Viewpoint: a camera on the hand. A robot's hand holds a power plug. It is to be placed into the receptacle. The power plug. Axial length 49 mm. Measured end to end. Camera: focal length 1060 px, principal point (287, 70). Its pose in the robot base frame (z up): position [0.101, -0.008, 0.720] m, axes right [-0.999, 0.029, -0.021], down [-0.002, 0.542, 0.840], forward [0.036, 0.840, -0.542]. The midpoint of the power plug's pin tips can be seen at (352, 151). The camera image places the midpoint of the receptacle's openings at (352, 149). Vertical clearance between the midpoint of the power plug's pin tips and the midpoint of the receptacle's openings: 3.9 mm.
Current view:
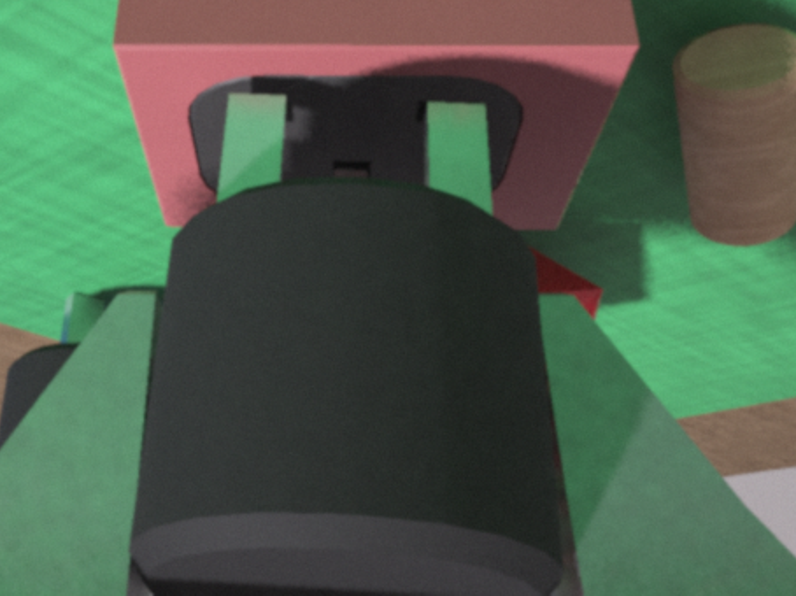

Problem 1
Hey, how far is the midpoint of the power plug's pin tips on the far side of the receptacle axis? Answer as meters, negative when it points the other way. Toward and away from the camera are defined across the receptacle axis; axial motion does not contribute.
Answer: -0.0067
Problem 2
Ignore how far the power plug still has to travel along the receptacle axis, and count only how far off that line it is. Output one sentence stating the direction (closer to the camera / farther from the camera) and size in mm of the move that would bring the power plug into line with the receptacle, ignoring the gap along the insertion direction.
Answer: Move it 6.7 mm farther from the camera.
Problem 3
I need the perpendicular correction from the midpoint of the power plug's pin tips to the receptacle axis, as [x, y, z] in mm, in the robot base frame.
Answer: [-0.3, 6.7, 0.0]
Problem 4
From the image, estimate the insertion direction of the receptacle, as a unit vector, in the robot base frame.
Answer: [0.00, 0.00, -1.00]
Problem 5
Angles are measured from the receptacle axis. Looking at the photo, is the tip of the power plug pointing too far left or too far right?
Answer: It's pointing too far right.
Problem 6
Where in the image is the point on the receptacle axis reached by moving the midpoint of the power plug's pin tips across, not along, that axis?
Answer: (353, 177)
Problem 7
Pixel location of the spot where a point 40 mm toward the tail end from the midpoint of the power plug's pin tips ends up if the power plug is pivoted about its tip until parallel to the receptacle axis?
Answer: (357, 507)
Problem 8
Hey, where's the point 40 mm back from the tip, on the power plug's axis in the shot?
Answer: (343, 498)
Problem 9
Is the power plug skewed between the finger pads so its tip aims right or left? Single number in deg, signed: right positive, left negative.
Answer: +3
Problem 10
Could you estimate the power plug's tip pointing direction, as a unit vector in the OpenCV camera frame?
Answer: [0.06, -0.79, 0.60]
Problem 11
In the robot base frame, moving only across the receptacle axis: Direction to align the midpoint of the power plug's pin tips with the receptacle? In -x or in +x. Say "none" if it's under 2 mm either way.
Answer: none
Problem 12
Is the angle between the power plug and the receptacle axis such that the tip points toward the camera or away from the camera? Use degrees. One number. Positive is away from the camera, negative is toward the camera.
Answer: +5
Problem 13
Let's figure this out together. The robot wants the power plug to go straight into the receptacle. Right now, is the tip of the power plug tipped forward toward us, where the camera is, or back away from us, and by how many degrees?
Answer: Back away from us, 5 degrees.
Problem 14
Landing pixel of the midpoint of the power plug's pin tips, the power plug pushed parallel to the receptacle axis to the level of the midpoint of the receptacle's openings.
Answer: (351, 123)
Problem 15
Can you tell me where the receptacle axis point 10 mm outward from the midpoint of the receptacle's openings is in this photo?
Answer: (353, 221)
